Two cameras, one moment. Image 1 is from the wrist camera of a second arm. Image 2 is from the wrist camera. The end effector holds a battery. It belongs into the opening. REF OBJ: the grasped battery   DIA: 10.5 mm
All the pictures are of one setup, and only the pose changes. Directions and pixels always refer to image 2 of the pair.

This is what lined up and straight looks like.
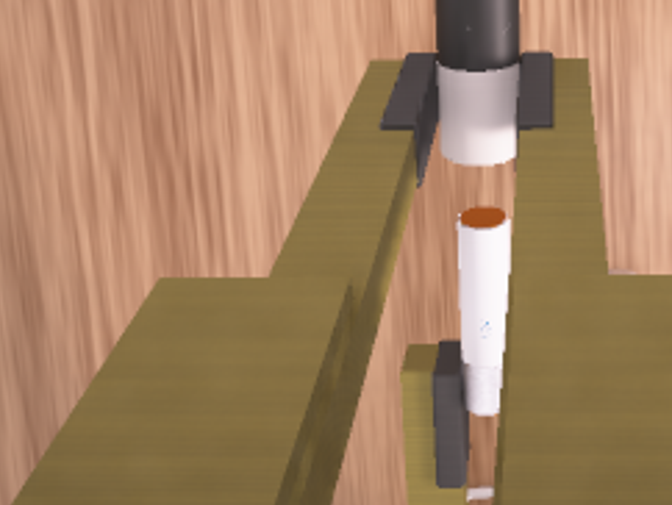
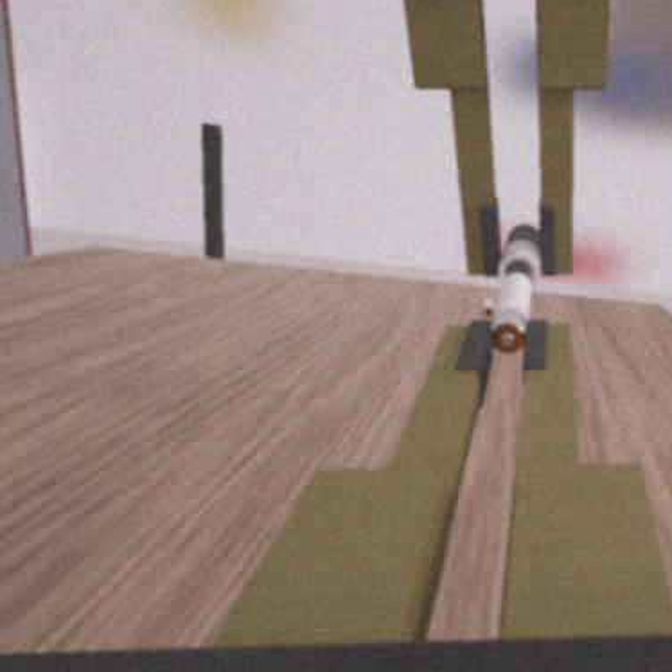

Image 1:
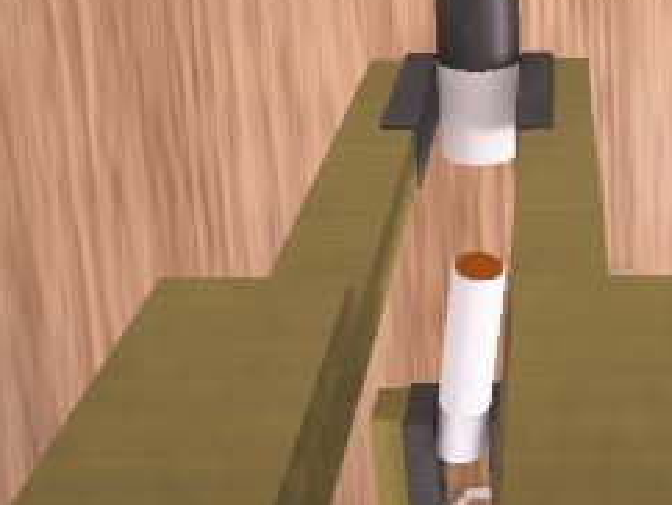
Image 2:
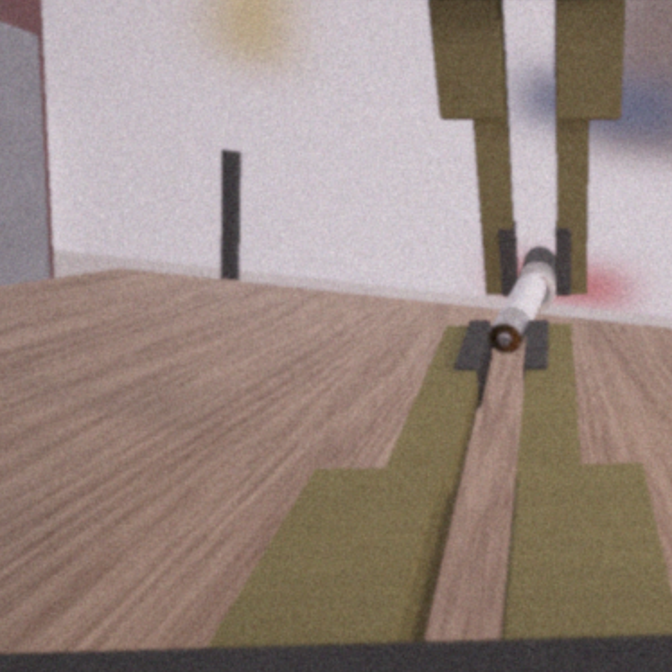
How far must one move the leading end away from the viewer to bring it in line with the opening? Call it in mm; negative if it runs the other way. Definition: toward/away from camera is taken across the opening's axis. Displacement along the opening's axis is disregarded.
9.1
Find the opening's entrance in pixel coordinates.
(535, 293)

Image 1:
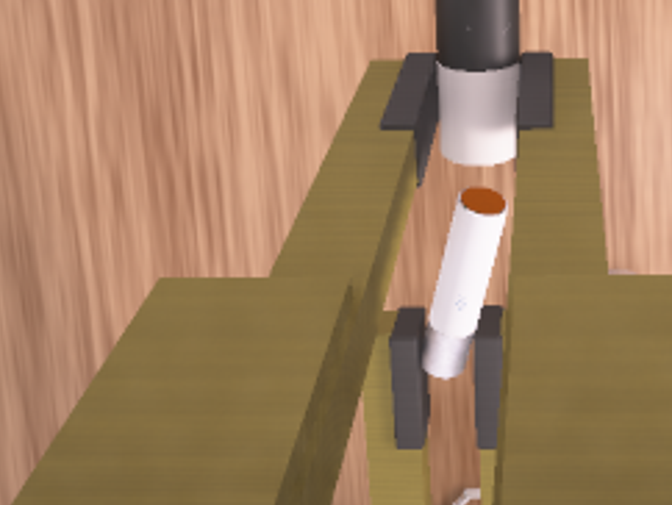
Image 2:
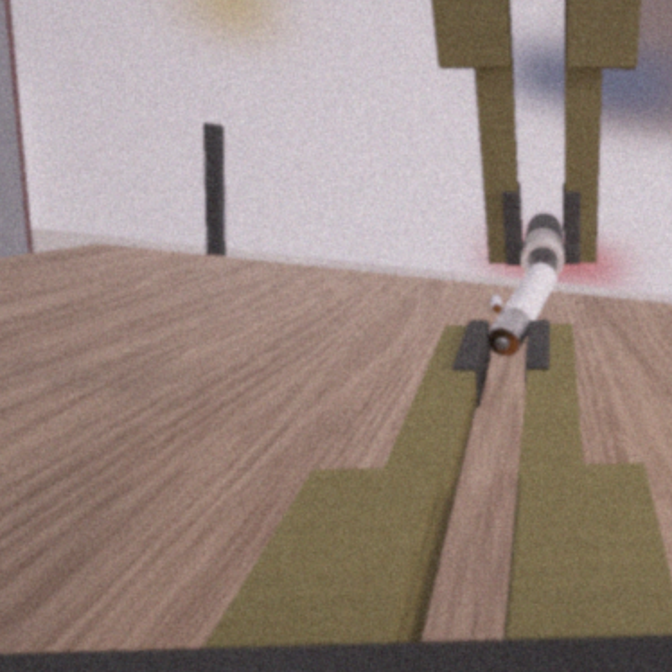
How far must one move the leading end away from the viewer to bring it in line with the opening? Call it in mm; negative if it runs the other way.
-1.8
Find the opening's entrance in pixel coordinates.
(542, 261)
